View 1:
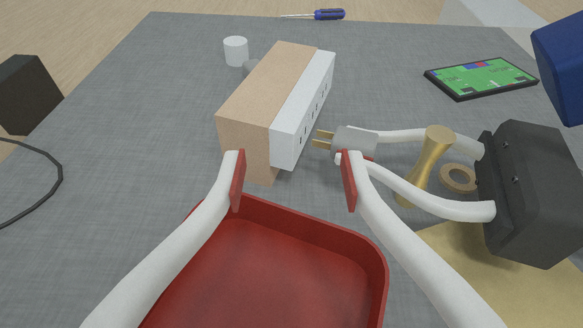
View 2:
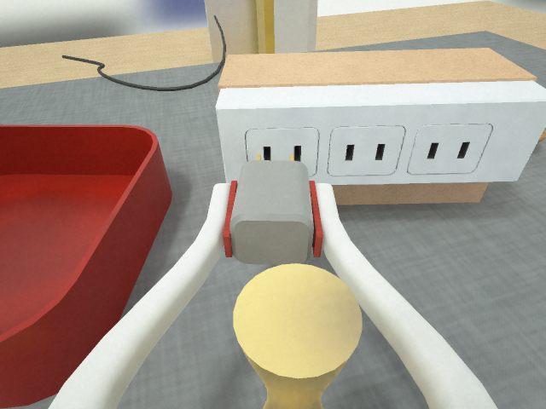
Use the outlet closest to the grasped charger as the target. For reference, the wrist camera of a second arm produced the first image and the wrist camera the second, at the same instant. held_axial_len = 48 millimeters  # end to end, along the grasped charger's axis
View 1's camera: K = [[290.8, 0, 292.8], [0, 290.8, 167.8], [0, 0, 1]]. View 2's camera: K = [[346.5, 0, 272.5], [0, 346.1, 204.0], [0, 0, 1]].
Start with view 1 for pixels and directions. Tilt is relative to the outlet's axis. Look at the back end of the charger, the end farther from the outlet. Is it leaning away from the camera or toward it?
Toward it
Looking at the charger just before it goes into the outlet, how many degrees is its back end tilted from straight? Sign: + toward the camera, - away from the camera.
+3.3°
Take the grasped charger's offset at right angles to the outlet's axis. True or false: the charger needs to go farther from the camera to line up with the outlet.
True
